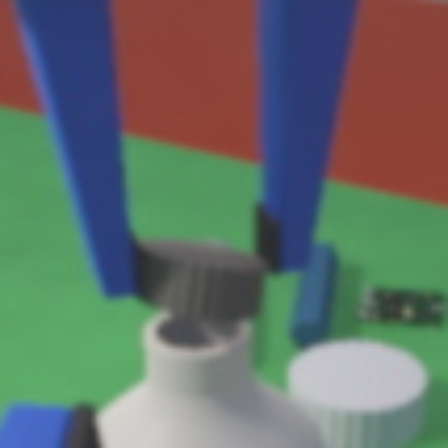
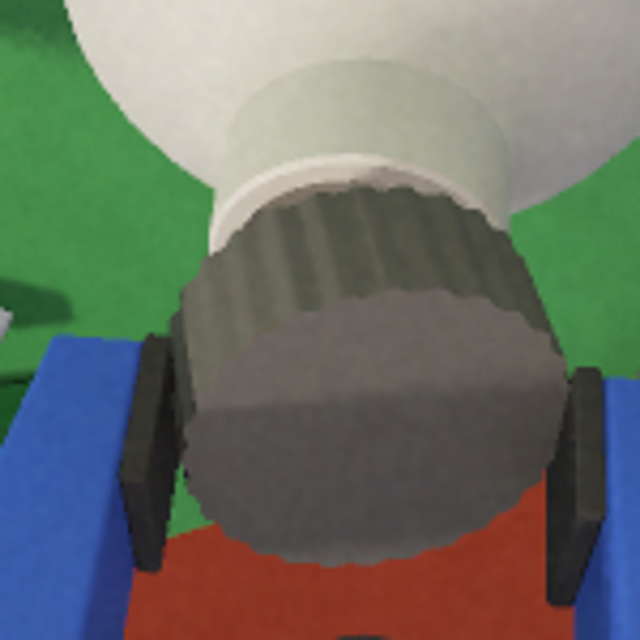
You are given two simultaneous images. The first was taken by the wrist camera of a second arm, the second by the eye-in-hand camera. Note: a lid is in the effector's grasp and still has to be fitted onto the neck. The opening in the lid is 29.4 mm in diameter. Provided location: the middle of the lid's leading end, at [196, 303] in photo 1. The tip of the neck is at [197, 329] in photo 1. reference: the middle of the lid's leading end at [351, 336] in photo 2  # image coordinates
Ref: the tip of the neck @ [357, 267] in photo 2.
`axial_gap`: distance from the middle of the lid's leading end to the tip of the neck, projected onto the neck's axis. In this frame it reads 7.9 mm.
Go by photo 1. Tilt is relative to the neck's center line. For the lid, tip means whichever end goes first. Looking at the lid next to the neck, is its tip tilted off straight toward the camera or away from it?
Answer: Its tip is tilted off toward the camera.
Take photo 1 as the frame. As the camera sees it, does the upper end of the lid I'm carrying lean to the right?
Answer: Yes
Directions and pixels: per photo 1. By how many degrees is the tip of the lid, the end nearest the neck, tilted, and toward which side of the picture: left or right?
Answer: 11.1° to the left
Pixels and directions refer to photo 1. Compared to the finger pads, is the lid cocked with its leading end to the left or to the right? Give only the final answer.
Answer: Left
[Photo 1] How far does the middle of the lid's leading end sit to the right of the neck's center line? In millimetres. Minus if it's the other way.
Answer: 0.2
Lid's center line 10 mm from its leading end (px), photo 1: [202, 265]
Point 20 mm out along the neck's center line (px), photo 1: [193, 259]
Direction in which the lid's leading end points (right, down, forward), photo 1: [-0.17, 0.91, 0.37]
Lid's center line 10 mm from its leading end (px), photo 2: [372, 414]
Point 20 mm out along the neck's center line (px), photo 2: [341, 444]
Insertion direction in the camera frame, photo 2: [0.09, -0.82, 0.56]
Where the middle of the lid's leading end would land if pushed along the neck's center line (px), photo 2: [357, 270]
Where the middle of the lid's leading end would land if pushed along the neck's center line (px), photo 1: [198, 330]
